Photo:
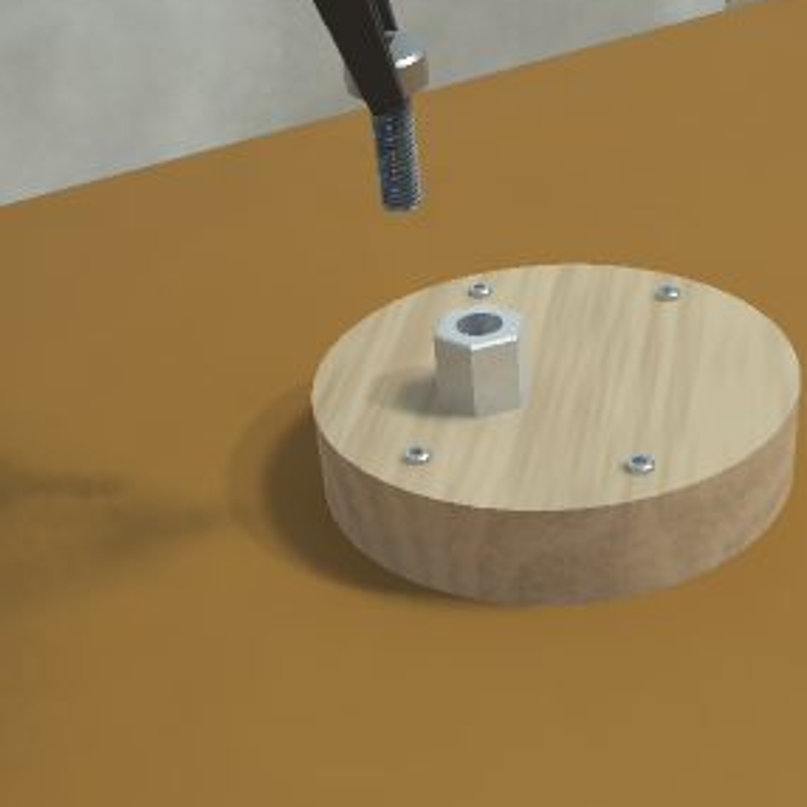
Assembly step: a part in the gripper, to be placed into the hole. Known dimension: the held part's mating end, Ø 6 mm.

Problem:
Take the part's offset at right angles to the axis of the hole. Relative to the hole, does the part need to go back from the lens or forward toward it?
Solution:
Back from the lens, 7 mm.
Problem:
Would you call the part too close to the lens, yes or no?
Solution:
Yes
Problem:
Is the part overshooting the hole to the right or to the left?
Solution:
left
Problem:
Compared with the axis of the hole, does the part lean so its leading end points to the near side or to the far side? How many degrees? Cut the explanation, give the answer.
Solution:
5.8 deg to the far side
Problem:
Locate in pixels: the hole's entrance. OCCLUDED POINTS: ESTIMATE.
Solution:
(479, 324)
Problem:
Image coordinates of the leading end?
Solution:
(401, 202)
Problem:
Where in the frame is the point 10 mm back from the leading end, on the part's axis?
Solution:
(394, 138)
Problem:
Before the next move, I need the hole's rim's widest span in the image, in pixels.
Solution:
48
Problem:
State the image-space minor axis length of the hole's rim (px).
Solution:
22
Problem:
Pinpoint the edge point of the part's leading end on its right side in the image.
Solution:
(421, 200)
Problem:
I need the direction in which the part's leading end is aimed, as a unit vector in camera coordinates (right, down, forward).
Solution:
[0.09, 0.73, 0.68]
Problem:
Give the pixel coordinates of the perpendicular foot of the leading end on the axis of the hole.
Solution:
(468, 176)
